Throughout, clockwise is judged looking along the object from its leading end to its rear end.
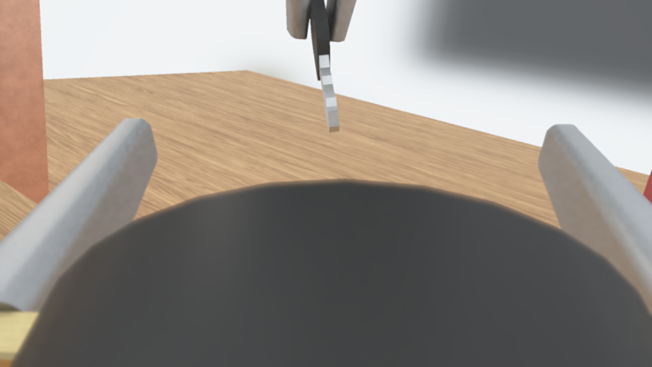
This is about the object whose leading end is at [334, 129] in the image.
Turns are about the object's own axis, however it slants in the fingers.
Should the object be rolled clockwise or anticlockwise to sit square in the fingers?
Clockwise

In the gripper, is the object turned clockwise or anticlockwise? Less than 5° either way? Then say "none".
Anticlockwise
